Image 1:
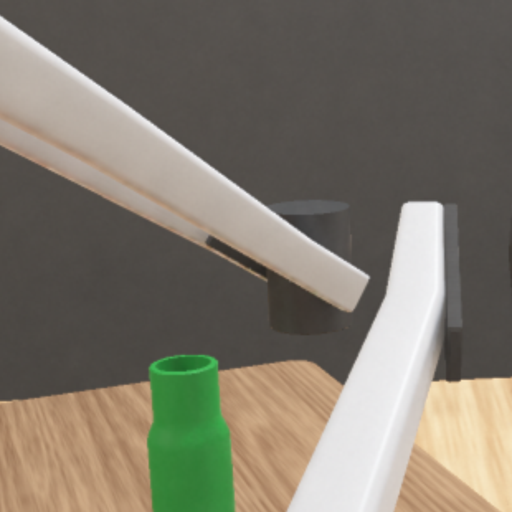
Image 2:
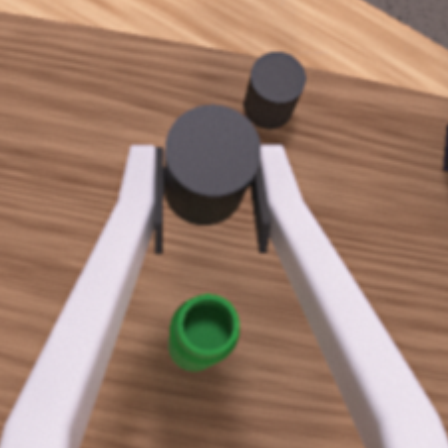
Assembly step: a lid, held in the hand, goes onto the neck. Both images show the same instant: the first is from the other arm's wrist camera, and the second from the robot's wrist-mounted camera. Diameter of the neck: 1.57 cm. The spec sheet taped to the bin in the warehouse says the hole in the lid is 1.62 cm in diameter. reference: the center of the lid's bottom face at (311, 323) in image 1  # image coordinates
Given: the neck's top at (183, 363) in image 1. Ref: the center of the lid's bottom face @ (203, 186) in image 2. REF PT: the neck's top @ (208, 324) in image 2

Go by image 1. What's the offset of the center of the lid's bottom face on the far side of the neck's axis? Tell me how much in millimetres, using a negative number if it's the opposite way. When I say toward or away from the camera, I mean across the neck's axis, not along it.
+16.0
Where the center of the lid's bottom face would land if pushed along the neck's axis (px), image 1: (311, 336)
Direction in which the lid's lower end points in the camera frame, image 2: [-0.02, 0.30, 0.95]
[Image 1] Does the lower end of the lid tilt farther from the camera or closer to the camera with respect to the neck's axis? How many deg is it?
1° farther
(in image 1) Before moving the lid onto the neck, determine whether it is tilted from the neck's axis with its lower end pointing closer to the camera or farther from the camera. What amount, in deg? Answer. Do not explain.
1° farther
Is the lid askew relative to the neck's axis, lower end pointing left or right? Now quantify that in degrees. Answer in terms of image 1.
1° left
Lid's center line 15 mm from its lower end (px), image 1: (308, 264)
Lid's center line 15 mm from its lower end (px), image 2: (208, 168)
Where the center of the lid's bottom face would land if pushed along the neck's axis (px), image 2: (203, 190)
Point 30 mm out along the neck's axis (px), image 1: (173, 237)
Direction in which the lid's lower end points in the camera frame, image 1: [0.02, 0.98, 0.19]
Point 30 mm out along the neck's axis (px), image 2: (216, 311)
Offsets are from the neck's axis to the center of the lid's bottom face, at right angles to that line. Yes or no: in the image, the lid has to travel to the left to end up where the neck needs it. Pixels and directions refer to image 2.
No
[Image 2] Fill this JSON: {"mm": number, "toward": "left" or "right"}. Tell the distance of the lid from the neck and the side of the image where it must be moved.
{"mm": 0.9, "toward": "right"}
